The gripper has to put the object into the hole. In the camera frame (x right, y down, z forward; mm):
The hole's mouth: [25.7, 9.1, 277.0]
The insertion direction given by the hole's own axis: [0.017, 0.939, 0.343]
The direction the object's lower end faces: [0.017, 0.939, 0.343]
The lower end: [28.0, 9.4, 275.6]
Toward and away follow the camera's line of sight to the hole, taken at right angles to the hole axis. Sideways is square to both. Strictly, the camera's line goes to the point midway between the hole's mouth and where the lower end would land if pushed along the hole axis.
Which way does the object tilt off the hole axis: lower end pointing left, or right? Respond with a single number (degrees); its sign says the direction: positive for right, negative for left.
0

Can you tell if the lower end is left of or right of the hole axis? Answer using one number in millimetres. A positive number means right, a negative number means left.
+2

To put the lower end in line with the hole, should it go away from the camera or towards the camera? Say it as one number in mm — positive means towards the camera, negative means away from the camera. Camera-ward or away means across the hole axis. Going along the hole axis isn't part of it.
-1
